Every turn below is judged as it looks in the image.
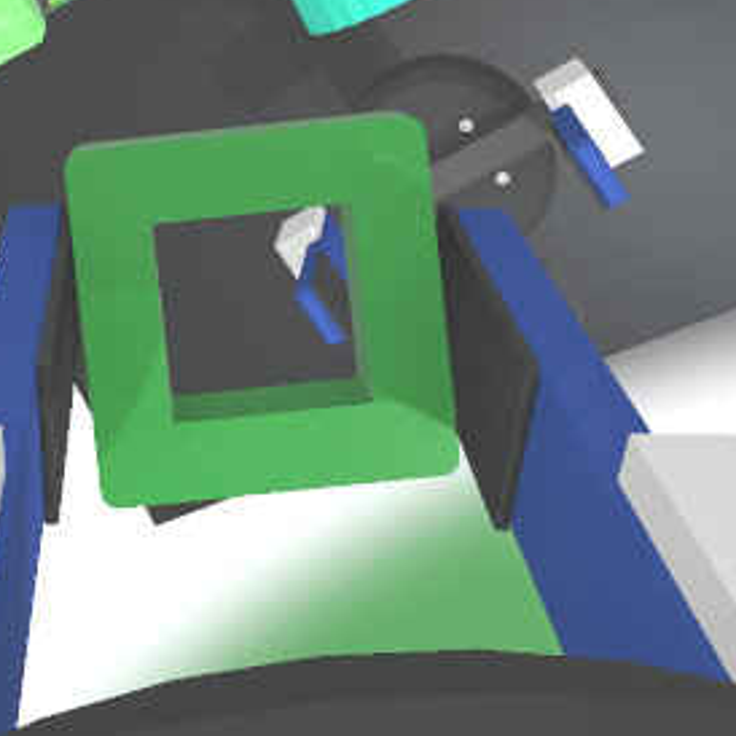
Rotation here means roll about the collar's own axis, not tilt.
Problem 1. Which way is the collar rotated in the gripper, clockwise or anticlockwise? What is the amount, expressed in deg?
7° anticlockwise
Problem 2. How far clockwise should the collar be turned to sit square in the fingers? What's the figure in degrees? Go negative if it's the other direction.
7
